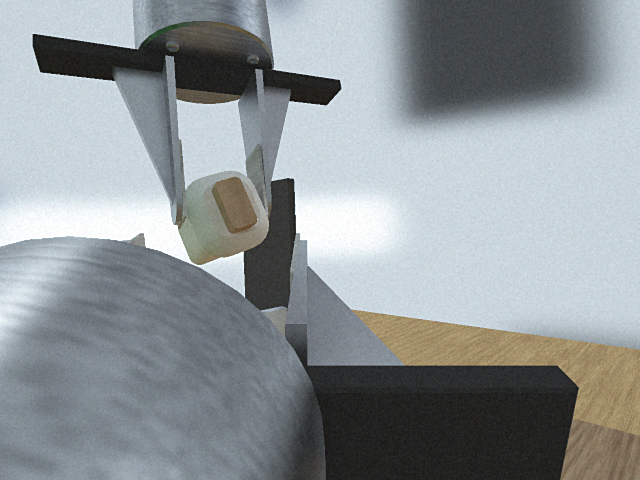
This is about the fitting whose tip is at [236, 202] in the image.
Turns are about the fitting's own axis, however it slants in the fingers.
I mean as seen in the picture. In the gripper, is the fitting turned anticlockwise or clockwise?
anticlockwise

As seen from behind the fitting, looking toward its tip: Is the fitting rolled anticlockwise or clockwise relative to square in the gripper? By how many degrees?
clockwise, 17 deg
